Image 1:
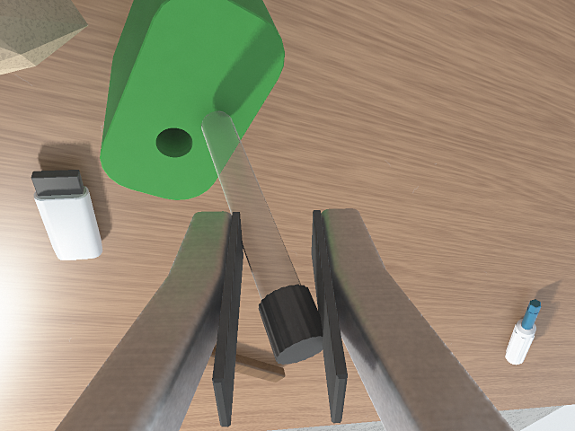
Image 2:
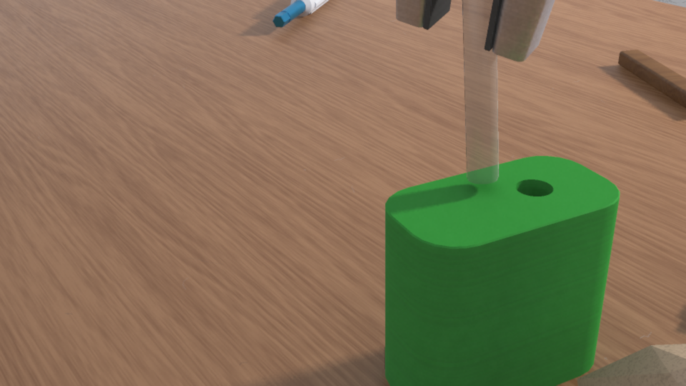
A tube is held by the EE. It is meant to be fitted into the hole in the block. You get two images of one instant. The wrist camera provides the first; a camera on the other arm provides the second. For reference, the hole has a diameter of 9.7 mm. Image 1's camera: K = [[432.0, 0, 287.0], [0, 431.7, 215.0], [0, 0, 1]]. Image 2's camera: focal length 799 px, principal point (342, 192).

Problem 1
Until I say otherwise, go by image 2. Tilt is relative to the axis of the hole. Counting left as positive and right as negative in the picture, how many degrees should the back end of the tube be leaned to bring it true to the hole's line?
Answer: -5°
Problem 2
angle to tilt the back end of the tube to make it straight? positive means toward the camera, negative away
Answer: +8°
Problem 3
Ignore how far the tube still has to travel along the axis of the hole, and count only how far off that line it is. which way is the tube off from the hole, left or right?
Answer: left
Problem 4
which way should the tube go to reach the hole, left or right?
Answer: right
